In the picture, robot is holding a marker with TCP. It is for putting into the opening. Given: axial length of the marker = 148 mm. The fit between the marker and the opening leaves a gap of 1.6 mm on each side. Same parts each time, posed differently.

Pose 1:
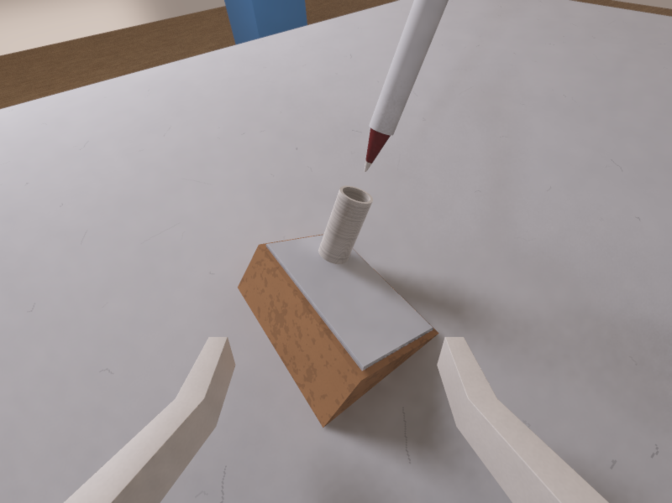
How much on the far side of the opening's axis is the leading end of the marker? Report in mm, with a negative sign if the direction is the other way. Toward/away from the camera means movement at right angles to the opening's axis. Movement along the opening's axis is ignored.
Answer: 0.0

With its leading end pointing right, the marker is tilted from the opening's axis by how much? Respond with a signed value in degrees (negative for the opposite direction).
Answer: 0

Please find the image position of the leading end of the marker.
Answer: (365, 171)

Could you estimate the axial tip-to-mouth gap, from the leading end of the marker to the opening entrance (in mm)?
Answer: 12.5

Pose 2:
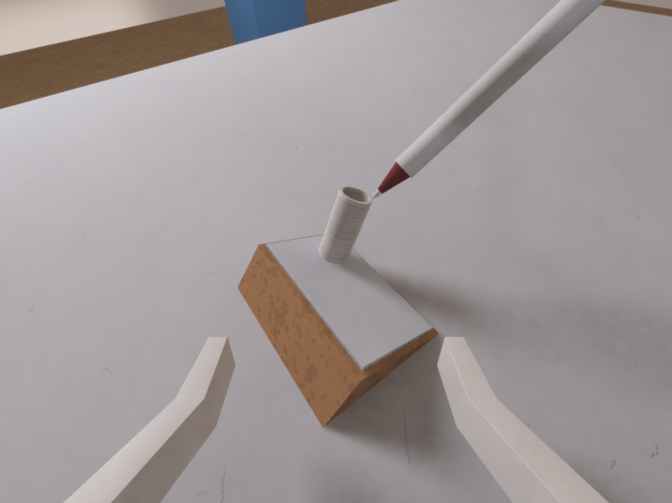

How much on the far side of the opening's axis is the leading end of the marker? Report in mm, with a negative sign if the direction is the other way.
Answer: -0.2

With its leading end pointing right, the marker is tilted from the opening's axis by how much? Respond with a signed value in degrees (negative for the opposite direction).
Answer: -24

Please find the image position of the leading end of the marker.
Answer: (372, 198)

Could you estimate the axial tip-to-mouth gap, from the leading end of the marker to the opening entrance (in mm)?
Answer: 1.3

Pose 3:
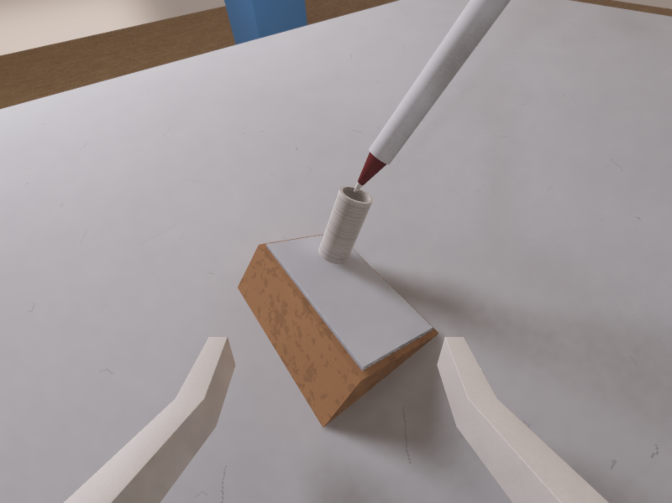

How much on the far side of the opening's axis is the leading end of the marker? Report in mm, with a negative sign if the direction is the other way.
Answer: -4.7

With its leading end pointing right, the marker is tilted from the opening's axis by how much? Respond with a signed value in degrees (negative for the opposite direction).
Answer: -14

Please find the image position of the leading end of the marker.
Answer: (354, 191)

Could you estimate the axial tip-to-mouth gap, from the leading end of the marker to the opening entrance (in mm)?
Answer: 2.9

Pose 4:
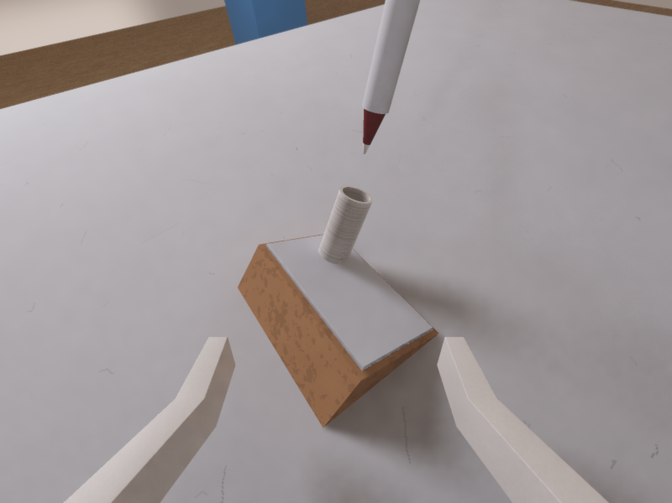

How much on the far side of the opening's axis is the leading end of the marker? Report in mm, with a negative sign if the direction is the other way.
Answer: -1.5

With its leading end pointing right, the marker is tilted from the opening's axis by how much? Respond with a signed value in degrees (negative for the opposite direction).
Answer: 6

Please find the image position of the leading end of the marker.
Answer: (364, 153)

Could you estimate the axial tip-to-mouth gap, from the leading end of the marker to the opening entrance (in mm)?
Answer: 20.6

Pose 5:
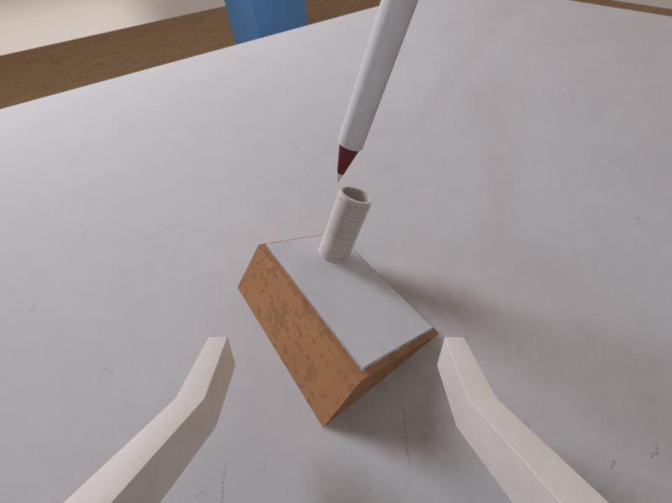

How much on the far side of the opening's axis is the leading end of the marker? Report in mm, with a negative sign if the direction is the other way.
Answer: -2.7

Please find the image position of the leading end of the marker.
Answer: (337, 181)

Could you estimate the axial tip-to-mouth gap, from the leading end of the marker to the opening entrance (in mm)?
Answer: 4.0
